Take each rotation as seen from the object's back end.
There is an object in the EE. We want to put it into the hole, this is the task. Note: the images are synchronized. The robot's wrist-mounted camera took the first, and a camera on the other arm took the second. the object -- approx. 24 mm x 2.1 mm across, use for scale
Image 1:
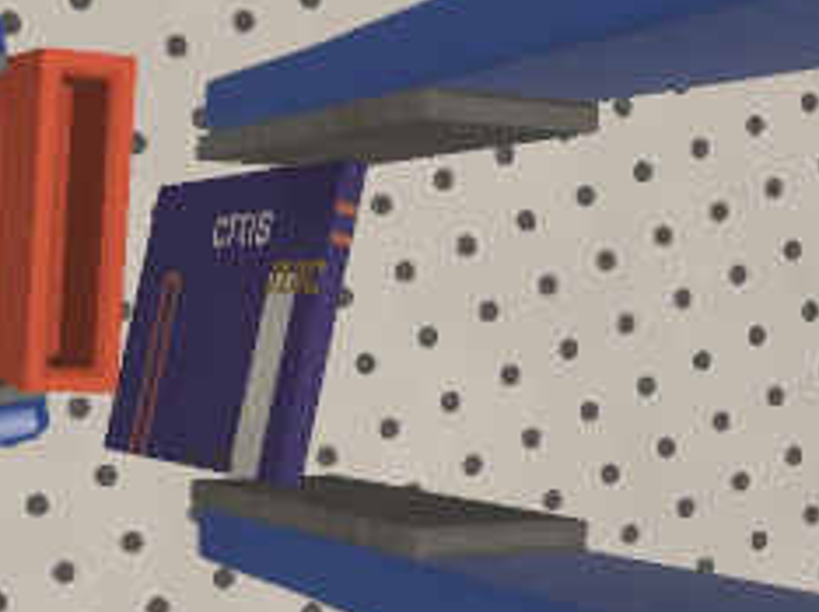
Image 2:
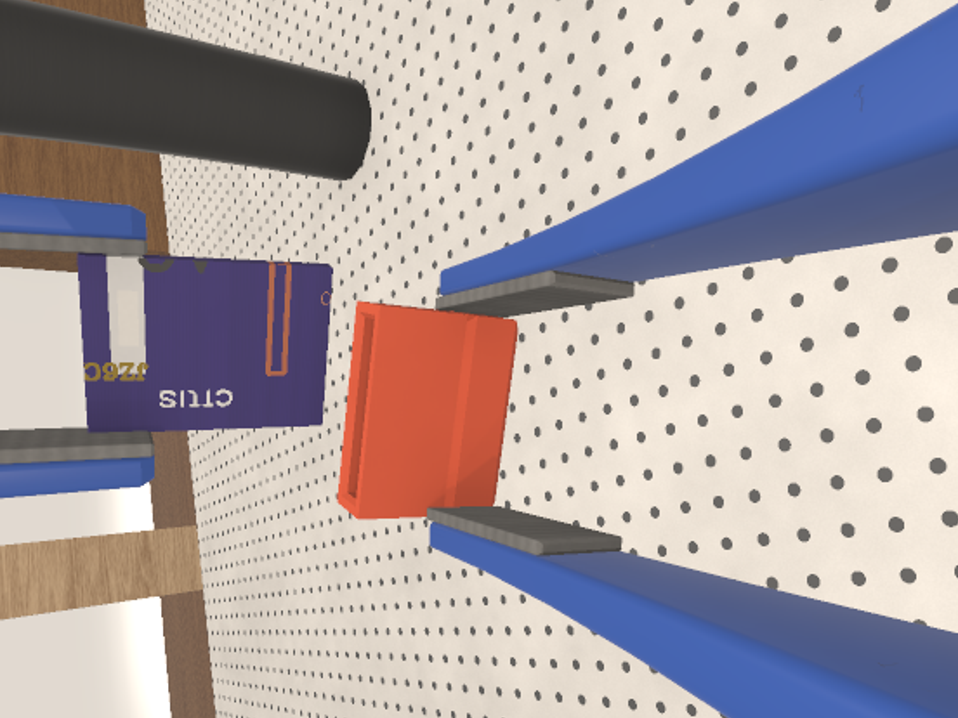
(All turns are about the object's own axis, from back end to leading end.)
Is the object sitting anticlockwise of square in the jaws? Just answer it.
no
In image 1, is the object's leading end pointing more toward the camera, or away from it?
away
